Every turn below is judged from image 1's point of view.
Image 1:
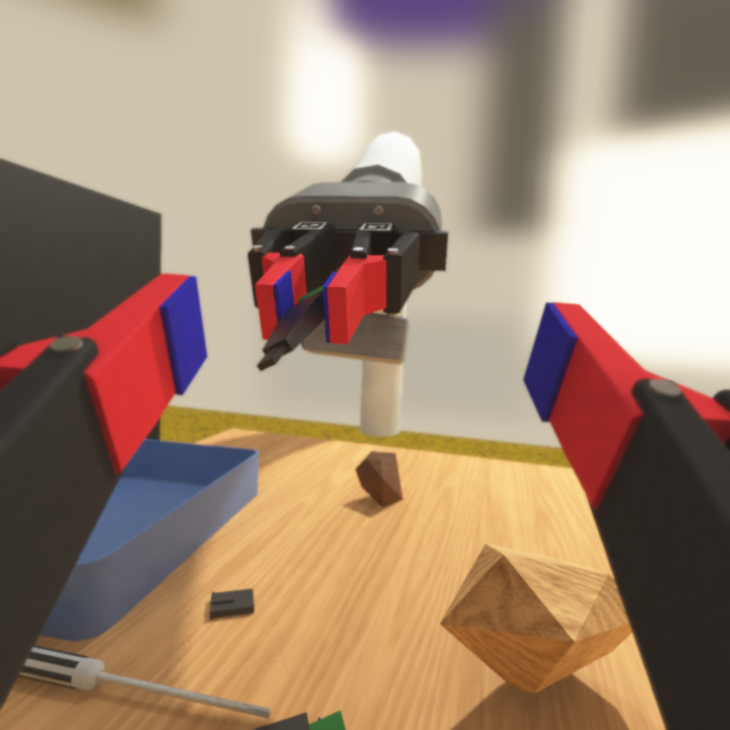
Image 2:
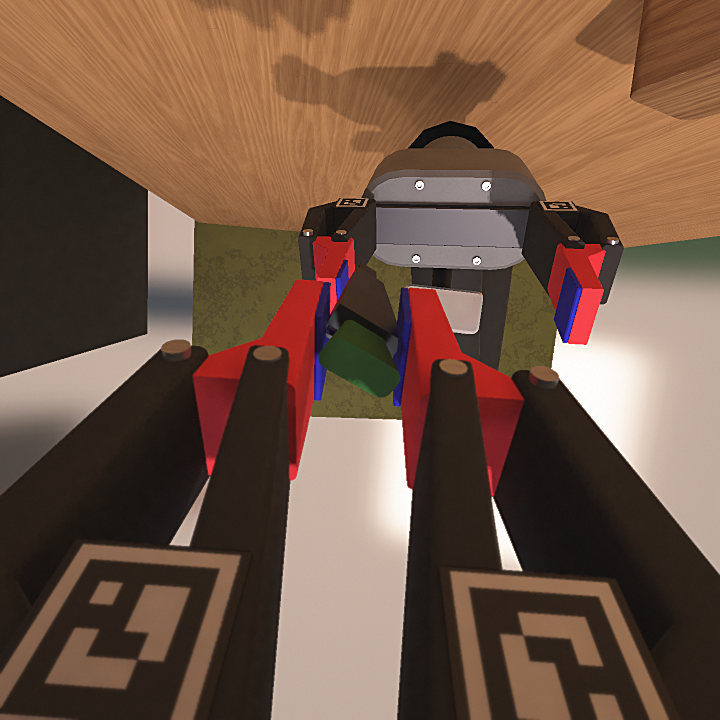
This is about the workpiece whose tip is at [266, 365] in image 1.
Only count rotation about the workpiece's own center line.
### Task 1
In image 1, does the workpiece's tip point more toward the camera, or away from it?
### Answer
toward

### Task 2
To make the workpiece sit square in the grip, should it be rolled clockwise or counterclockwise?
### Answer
clockwise

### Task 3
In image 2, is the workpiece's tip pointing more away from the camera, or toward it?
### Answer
away

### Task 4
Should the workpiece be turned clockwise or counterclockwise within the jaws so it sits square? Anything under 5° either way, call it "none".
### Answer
clockwise
